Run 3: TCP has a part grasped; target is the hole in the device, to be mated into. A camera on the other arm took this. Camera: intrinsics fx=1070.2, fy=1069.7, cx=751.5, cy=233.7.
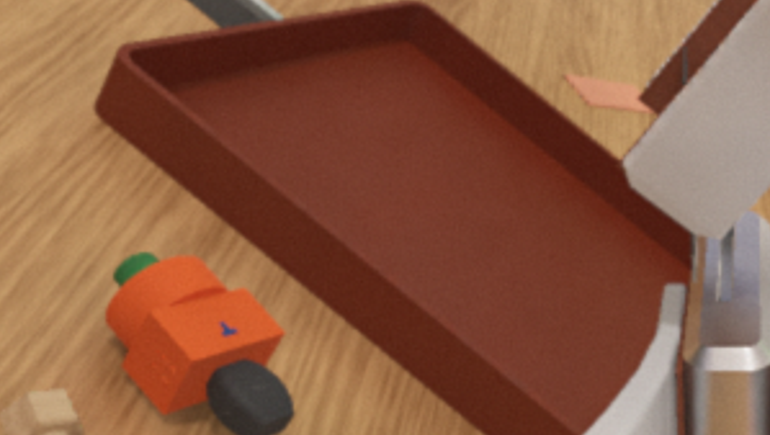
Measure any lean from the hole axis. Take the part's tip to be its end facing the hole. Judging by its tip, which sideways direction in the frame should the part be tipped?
Left
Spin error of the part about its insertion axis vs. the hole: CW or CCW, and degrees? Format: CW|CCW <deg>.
CCW 3
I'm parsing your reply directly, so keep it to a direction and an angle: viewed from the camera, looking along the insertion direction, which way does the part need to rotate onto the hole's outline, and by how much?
clockwise 3°
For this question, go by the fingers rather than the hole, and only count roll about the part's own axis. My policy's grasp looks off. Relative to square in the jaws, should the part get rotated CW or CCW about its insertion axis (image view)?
CW
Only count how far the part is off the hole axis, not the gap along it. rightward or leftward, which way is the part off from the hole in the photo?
leftward
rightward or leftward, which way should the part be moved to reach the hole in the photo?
rightward
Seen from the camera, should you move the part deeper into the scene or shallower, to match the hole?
Deeper
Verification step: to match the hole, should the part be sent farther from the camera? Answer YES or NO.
YES
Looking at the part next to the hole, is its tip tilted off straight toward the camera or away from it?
Its tip is tilted off toward the camera.
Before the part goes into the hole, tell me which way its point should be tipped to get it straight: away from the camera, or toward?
Away
